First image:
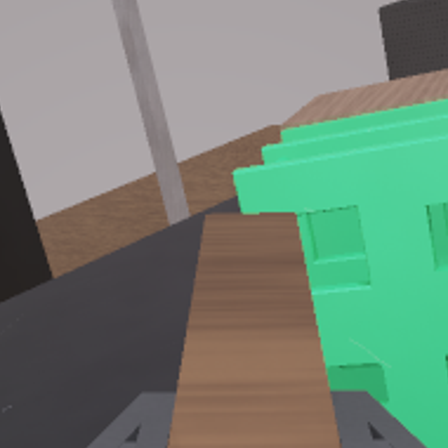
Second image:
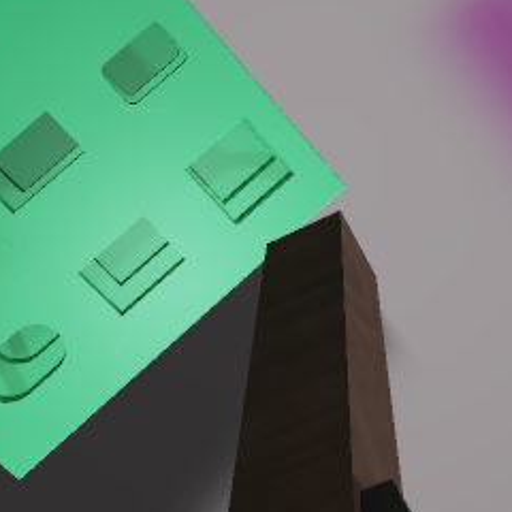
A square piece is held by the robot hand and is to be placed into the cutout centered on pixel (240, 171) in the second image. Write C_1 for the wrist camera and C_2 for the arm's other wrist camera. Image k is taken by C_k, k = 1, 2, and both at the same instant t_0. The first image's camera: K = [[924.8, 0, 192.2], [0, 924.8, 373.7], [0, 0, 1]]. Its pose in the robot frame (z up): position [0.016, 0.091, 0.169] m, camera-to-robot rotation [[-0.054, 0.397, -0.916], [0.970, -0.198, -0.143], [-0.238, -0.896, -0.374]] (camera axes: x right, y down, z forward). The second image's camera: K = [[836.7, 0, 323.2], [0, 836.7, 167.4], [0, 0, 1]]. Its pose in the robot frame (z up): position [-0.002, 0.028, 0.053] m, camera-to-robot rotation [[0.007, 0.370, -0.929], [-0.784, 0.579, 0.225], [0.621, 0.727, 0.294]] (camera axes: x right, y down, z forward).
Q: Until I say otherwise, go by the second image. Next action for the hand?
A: Tilt the square piece's tail end 14 degrees right and 10 degrees toward the top of the picture, pivoting on its tip. Twist it 12 degrees counterclockwise, as seen from its tail end. Shift the square piece 10.4 mm left and 11.3 mm toward the top of the picture. Then slide it straight in.
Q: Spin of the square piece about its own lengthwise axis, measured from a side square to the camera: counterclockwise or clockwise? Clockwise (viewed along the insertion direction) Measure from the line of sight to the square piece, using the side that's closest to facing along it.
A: Counterclockwise
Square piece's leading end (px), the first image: (251, 256)
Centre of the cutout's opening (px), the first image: (322, 252)
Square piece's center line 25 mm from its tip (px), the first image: (251, 299)
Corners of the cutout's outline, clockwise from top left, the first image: (276, 219), (355, 207), (369, 286), (292, 294)
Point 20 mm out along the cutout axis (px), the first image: (302, 281)
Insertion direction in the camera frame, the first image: [0.35, -0.44, 0.83]
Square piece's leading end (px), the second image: (321, 260)
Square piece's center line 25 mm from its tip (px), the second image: (321, 322)
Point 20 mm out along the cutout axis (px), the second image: (252, 186)
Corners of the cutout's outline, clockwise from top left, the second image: (186, 168), (244, 117), (292, 173), (236, 223)
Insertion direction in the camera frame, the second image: [-0.24, -0.18, 0.95]
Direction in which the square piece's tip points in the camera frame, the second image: [0.00, -0.36, 0.93]
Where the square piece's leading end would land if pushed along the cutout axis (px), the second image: (280, 211)
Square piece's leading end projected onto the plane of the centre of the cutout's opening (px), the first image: (307, 192)
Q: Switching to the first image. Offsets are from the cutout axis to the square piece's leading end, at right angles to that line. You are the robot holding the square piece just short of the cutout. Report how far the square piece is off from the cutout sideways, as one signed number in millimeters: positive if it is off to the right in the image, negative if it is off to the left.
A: -4.6 mm
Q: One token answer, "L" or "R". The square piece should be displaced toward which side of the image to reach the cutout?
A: R
